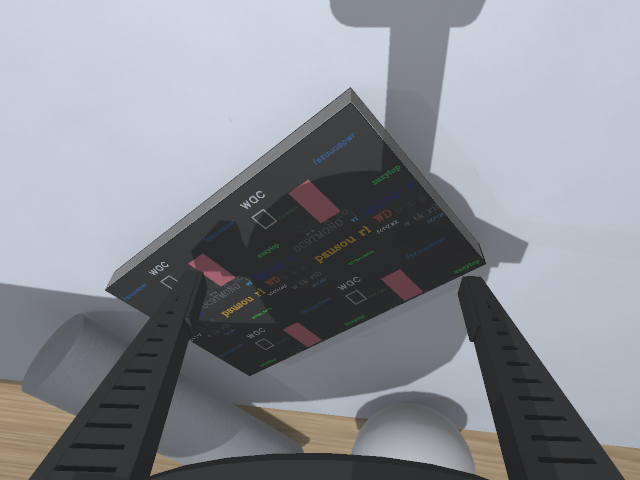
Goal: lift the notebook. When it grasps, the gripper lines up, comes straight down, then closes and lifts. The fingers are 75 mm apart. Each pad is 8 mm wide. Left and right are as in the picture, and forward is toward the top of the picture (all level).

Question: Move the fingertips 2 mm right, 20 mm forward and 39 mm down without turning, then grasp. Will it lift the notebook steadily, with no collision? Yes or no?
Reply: No
